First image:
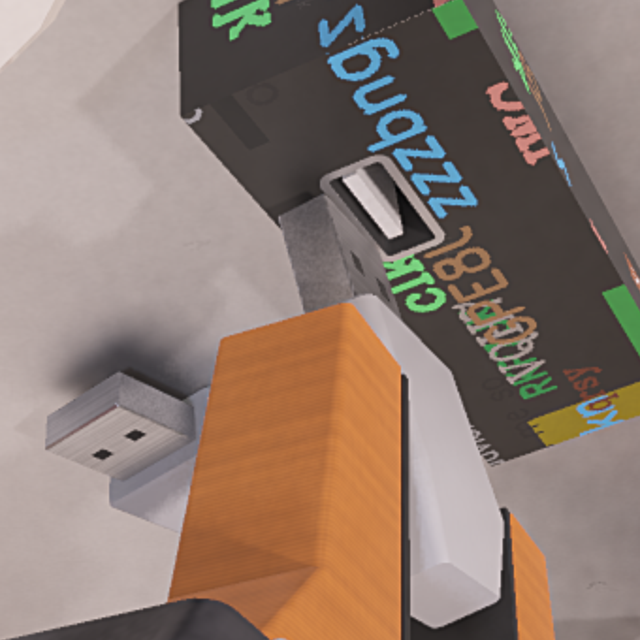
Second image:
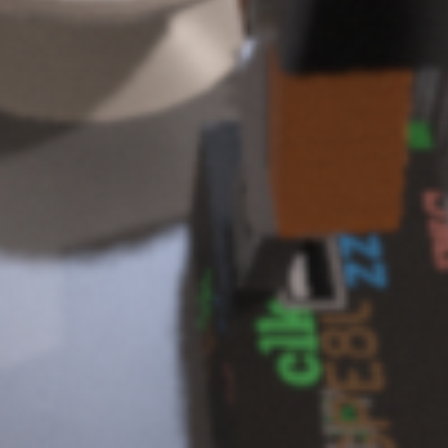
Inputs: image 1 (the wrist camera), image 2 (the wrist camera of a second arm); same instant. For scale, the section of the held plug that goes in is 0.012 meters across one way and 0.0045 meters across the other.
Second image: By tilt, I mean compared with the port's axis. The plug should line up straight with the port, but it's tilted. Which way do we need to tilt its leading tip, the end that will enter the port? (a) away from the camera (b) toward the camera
b
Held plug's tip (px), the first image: (330, 234)
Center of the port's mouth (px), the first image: (384, 210)
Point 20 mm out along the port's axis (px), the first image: (417, 414)
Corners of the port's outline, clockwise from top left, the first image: (327, 181), (379, 160), (437, 238), (388, 257)
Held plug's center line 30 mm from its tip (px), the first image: (431, 568)
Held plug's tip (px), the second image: (256, 243)
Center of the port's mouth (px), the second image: (305, 256)
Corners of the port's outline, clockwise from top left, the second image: (274, 211), (322, 211), (337, 303), (287, 303)
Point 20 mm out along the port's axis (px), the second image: (335, 103)
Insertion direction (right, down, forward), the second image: [-0.04, 0.76, 0.65]
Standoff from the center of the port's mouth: 1 mm
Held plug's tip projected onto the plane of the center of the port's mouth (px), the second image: (254, 250)
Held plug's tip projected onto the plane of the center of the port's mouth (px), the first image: (329, 226)
